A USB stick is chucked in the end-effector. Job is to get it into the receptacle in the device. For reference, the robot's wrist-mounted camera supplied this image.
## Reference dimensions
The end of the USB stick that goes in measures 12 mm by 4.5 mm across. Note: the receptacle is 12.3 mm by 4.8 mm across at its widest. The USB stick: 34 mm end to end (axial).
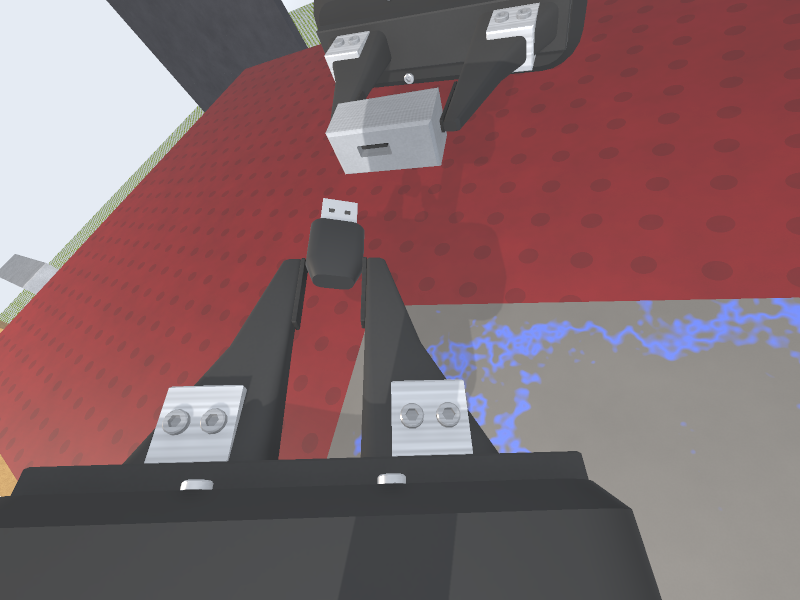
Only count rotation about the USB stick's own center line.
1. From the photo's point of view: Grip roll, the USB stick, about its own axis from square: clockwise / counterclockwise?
clockwise
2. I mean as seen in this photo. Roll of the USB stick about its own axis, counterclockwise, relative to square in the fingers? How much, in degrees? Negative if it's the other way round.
-12
